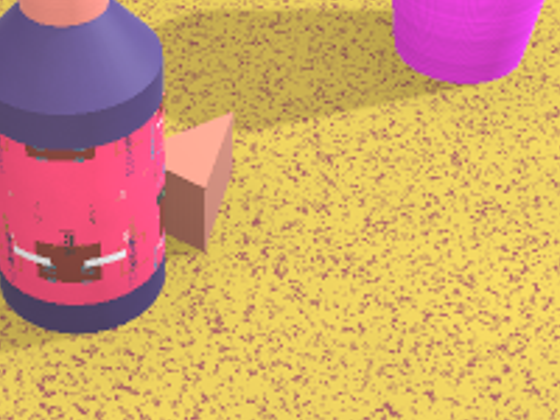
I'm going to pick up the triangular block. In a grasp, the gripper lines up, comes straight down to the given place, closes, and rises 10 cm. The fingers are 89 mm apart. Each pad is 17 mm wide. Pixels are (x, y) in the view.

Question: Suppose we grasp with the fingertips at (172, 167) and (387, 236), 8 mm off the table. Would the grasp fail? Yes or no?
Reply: No
